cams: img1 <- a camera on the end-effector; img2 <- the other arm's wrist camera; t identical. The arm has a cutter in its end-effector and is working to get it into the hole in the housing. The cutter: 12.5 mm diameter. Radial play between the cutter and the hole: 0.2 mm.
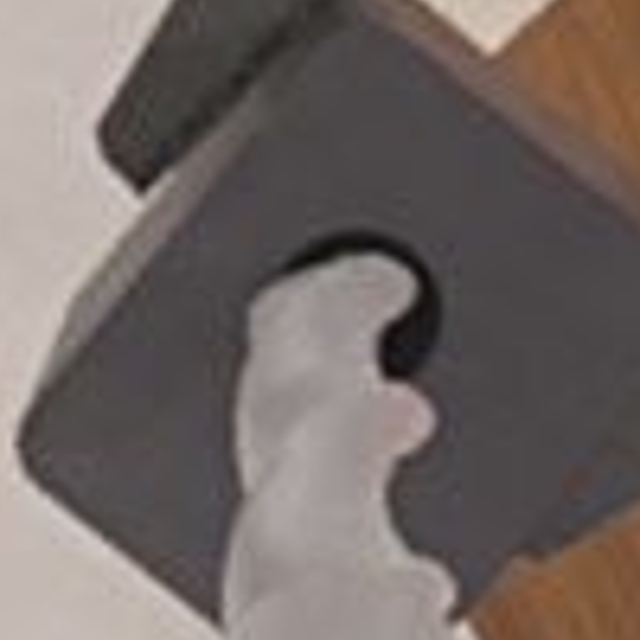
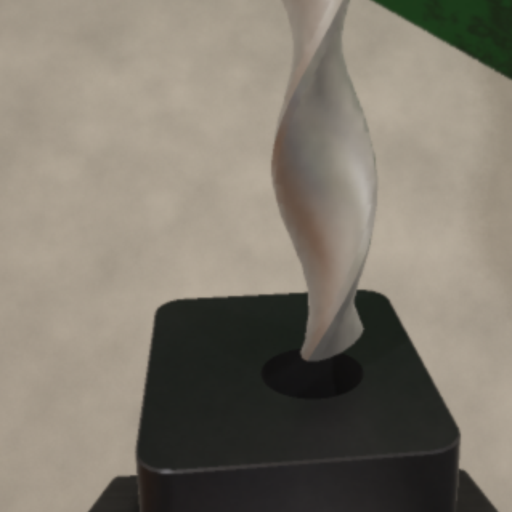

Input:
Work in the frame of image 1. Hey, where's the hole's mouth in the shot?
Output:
(356, 315)

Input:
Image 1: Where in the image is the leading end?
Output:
(331, 303)

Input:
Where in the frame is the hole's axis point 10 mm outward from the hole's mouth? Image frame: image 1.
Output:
(356, 344)

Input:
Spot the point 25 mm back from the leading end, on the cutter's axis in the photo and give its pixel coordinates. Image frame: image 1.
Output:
(334, 404)

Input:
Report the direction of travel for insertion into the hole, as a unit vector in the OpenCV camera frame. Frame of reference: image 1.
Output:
[-0.02, -0.09, 1.00]

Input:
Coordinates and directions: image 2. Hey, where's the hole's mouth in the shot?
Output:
(312, 372)

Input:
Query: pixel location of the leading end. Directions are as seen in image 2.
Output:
(333, 340)

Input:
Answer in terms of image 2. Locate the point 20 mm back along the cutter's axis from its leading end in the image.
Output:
(324, 184)

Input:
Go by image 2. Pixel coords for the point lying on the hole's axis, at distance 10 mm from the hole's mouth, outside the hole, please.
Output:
(312, 299)

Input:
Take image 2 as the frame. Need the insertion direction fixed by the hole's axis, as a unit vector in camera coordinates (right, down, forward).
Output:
[0.01, 0.96, 0.29]

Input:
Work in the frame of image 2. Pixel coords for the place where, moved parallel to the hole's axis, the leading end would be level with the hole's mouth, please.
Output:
(332, 371)

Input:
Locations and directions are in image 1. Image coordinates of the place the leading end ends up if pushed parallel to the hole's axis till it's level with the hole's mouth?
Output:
(331, 291)

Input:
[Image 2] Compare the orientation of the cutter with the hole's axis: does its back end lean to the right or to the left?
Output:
Left

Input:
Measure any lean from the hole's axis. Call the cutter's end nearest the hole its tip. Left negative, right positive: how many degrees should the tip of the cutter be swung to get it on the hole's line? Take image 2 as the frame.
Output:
-3°

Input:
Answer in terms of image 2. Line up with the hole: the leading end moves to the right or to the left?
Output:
Left

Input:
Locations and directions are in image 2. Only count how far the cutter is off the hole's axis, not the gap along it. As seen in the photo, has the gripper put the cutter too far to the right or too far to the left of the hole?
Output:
It has put it too far to the right.

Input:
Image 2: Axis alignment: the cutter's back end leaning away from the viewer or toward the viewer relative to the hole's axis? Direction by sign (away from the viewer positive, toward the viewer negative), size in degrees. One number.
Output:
2

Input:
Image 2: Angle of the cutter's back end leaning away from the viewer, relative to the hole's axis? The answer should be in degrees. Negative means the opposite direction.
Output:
2
